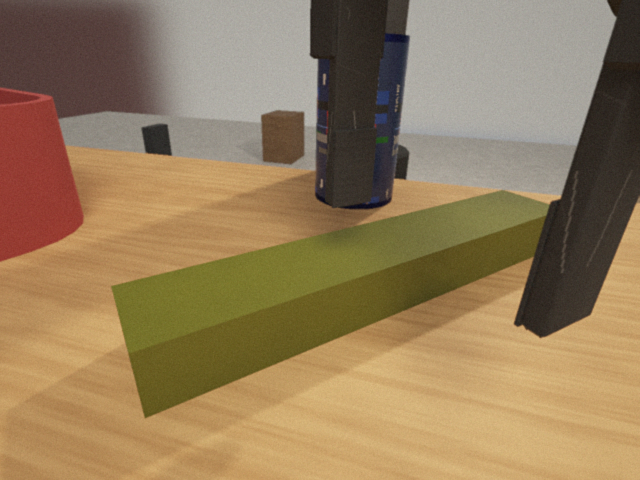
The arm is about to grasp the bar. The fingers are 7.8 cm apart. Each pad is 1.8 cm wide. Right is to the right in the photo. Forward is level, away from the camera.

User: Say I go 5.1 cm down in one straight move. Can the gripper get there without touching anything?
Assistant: No.
